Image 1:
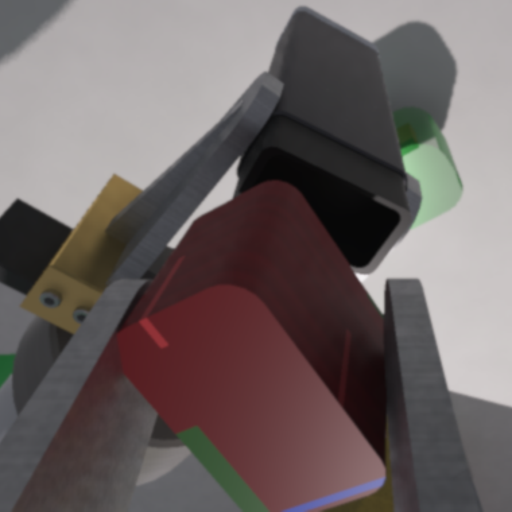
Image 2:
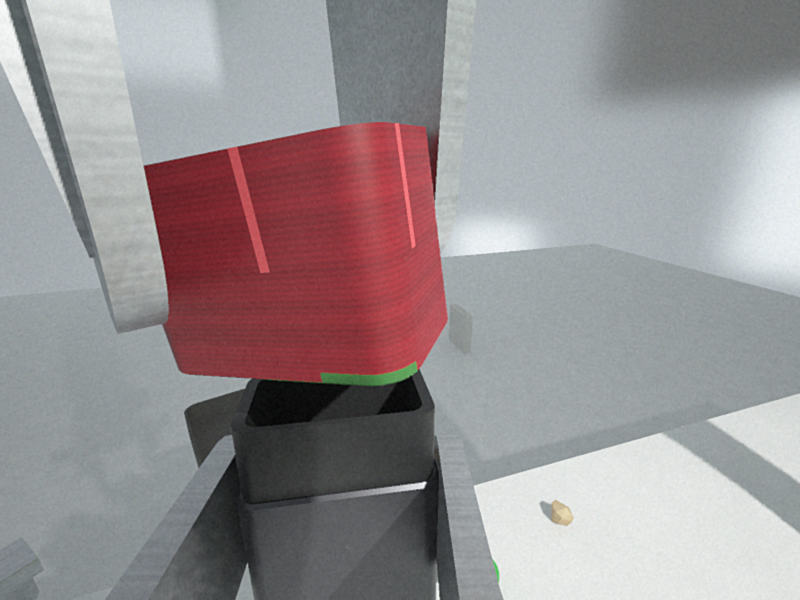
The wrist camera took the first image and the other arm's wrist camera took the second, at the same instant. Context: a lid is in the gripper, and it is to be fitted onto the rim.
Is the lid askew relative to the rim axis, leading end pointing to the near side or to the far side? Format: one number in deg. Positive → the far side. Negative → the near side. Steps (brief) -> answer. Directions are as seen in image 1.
If it were straight, the lid would be seen about 42° from end-on
It's seen about 39° from end-on
Its tail end leans 42 - 39 = 3° to the near side, so its leading end points to the far side
Answer: 3

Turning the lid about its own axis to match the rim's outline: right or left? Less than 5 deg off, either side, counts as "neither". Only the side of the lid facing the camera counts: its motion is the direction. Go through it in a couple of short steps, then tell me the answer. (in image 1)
Across its leading end, its midline runs from (229, 199) to (344, 357)
Matched to the rim, that would run from (196, 231) to (380, 331)
So it's rolled about 29° right
Answer: Left

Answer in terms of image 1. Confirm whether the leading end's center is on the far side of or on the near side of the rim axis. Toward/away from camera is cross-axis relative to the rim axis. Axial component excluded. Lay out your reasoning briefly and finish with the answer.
Image 1: leading end at (289, 282), rim at (321, 214)
Image 2: leading end at (316, 341), rim at (336, 392)
Let g be the gap along the axis, d the offset away from image 1's camera, and s the offset to the right in image 1
s ≈ -4.8 mm
In image 1 it looks 11.7 mm out along the axis: 0.57 g + 0.82 d + 0.03 s = 11.7
In image 2 it looks 7.7 mm out along the axis: 0.86 g - 0.47 d + 0.2 s = 7.7
Solving: g = 13.0 mm, d = 5.4 mm
Answer: Far side

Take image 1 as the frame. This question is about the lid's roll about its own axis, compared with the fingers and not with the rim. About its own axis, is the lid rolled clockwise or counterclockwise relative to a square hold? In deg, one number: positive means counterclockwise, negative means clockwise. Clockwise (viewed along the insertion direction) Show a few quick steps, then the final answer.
Across its leading end, its midline runs from (229, 199) to (344, 357)
Square in the fingers, that would run from (285, 187) to (293, 365)
So it's rolled about 31° counterclockwise
Answer: 31
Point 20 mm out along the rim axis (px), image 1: (318, 288)
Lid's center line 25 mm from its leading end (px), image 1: (254, 403)
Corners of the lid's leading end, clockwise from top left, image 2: (163, 374), (264, 314), (454, 311), (409, 389)
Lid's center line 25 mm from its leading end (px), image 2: (275, 165)
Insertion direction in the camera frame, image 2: [0.01, 0.95, 0.32]
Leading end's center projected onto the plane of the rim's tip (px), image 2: (323, 416)
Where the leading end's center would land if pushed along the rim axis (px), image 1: (294, 235)

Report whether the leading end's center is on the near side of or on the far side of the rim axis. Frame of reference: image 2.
Near side

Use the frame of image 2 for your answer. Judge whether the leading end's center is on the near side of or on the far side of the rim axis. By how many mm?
Near side, 6.8 mm
